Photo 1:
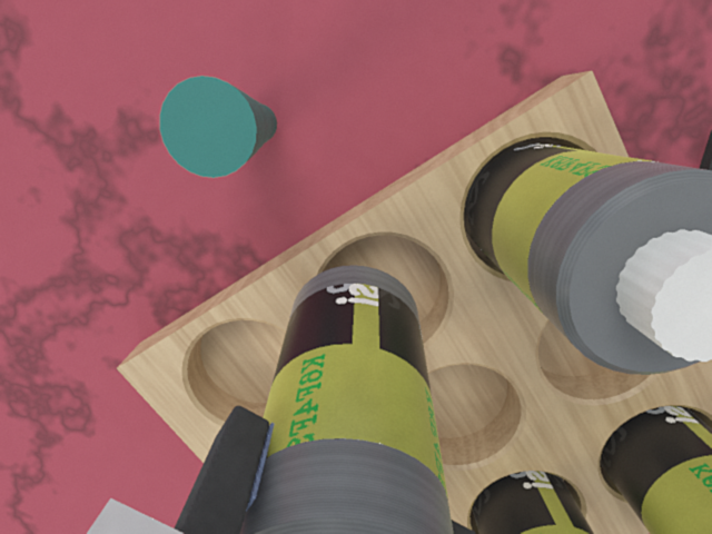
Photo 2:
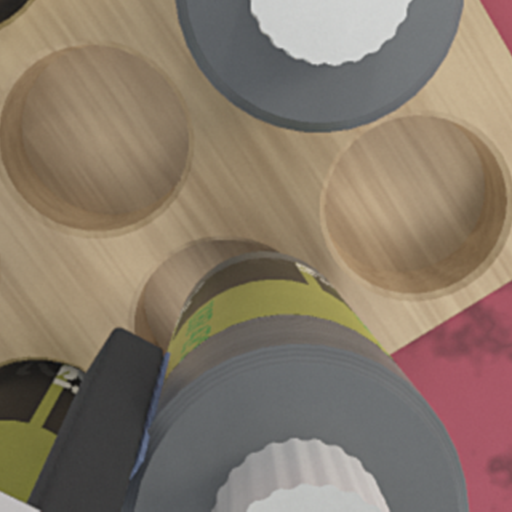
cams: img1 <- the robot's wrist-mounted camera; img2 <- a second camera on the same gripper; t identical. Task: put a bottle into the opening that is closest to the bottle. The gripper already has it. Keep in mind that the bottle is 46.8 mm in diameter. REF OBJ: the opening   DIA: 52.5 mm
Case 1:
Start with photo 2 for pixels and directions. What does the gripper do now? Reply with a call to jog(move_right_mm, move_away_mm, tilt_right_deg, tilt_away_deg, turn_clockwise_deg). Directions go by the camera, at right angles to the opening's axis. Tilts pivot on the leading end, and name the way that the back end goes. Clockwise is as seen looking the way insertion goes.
jog(-10.8, 2.9, -2, 11, 0)
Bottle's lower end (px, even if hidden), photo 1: (354, 317)
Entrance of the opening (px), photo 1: (382, 301)
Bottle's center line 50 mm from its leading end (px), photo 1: (349, 422)
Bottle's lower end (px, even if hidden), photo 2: (262, 336)
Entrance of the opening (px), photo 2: (224, 328)
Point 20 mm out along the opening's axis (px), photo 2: (220, 362)
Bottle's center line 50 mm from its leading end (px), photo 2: (275, 404)
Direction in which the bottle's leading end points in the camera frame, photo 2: [-0.06, 0.03, 1.00]
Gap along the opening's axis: 10.3 mm
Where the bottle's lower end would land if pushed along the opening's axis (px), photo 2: (262, 320)
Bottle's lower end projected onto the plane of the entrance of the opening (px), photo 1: (354, 306)
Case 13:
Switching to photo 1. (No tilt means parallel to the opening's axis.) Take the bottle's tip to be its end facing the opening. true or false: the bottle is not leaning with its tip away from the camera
true
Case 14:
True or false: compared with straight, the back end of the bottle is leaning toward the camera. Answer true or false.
false
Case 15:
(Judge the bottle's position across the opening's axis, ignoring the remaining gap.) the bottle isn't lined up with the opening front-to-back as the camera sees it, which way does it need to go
forward, toward the camera
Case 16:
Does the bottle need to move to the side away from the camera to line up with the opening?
No
